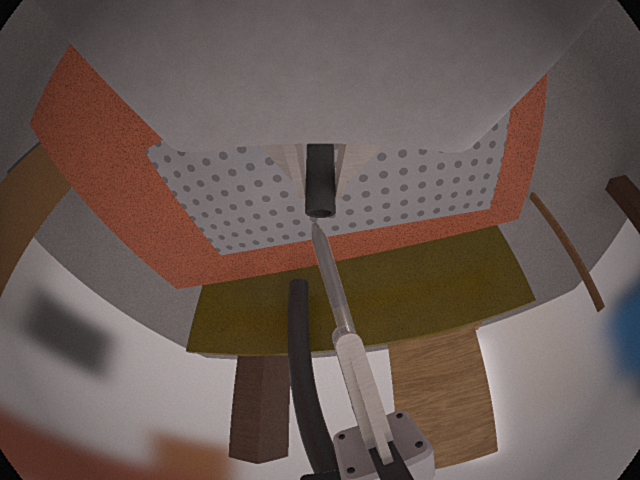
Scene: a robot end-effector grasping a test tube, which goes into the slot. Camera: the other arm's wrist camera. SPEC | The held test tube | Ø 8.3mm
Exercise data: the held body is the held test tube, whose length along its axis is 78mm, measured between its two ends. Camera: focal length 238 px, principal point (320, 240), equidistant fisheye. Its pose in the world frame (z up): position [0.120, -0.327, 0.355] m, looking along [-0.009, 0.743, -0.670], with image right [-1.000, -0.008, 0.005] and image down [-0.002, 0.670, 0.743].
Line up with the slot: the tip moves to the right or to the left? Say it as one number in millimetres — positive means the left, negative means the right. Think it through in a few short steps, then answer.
Tip at (313, 221), slot at (320, 213)
Gap along the axis ≈ 3.7 mm
Pushed straight in, it lands at (313, 214)
Its miss has a component of 6.5 px to the left
Scale that way ≈ 2.02 px/mm
Offset = 6.5 / 2.02 = 3.2 mm
Answer: -3.2
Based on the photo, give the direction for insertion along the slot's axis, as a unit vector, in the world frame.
[0.00, -0.50, -0.87]
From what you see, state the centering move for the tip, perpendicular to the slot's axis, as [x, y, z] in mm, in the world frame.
[-3.2, -0.8, 0.5]
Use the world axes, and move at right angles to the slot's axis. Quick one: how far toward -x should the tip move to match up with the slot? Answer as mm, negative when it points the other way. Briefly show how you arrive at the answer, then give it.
Move to the right ≈ 3.2 mm, along [-1.00, 0.00, 0.00]
Move further from the camera ≈ -1.0 mm, along [0.00, 0.87, -0.50]
x: 3.2 × -1.0 + -1.0 × 0.0 = -3.2 mm
Answer: +3.2
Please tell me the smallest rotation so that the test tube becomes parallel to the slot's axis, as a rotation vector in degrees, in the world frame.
[9, 15, -8]
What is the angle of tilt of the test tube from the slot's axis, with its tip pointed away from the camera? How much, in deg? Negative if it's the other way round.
-9
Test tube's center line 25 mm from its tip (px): (328, 269)
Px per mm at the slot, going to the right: 2.0
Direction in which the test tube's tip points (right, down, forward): [-0.29, -0.96, 0.04]
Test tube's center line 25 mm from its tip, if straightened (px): (313, 272)
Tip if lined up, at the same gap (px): (320, 220)
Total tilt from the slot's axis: 19 degrees
